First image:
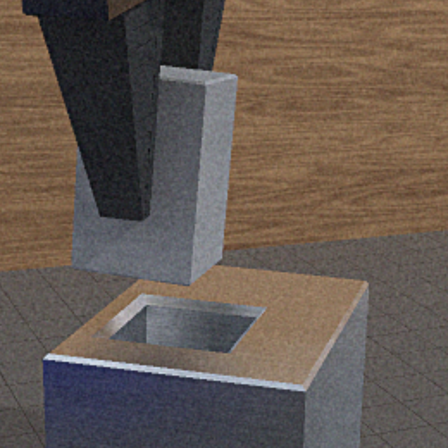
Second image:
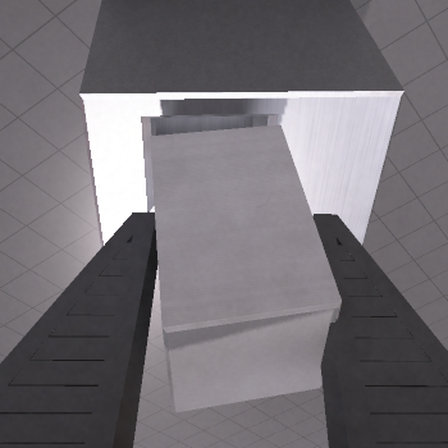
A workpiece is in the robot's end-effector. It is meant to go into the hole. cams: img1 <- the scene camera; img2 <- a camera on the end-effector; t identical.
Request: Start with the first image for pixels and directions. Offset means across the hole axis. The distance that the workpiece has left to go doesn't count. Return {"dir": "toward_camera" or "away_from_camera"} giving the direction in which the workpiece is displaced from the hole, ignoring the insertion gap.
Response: {"dir": "away_from_camera"}

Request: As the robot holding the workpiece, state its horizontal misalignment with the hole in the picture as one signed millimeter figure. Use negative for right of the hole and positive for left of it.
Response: +7.5 mm

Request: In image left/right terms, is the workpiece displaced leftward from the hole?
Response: Yes

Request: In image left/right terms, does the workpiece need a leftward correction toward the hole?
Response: No

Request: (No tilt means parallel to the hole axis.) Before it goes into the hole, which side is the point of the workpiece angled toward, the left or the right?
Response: It's angled toward the left.

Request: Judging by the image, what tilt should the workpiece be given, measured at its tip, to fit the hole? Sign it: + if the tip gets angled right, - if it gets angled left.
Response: 4.1°

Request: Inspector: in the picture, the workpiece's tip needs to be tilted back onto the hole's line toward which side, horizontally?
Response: Right

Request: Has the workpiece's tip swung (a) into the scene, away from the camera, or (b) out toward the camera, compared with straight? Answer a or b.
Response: b
